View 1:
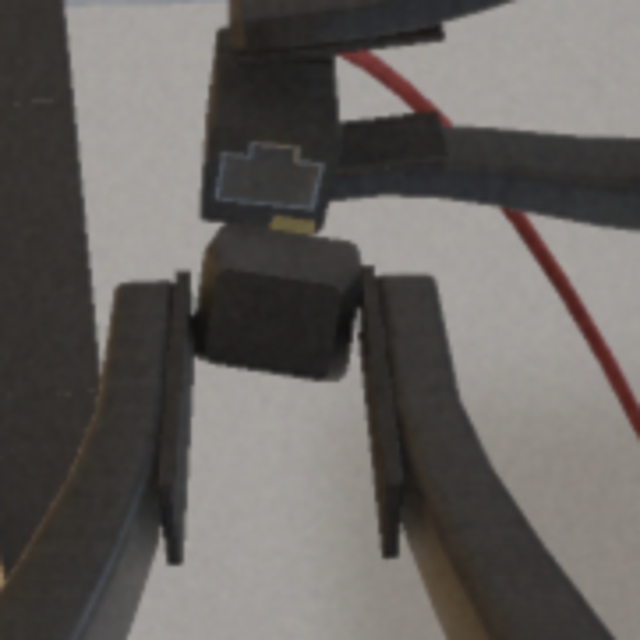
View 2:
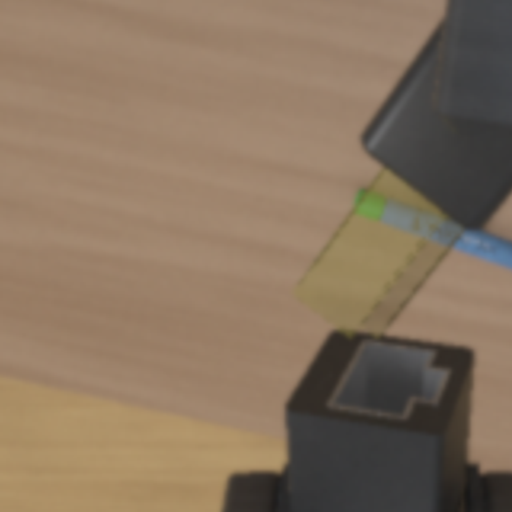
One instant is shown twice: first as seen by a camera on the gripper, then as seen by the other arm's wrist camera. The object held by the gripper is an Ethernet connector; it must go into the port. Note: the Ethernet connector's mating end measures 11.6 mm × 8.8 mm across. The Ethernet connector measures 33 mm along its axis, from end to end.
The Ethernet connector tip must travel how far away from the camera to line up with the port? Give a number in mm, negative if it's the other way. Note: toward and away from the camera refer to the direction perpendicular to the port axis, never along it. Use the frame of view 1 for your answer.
-4.3
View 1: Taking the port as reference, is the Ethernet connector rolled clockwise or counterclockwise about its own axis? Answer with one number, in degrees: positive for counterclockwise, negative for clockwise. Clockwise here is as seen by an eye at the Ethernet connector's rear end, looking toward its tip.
0.6
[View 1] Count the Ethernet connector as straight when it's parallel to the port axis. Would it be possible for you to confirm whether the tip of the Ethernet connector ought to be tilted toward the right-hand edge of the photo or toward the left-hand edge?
It ought to be tilted toward the left-hand edge.
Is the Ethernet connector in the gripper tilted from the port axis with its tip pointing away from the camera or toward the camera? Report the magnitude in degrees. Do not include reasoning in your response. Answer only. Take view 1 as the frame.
away, 33.9°
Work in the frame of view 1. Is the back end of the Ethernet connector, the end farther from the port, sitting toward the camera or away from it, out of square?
Toward the camera
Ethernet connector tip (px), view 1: (288, 262)
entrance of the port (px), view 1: (268, 181)
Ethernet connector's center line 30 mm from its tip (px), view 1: (274, 317)
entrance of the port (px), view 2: (383, 377)
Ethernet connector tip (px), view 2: (336, 295)
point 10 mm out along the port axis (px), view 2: (384, 289)
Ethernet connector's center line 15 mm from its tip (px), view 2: (431, 169)
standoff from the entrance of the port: 10.3 mm
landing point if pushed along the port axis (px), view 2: (337, 387)
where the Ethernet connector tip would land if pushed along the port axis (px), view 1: (287, 206)
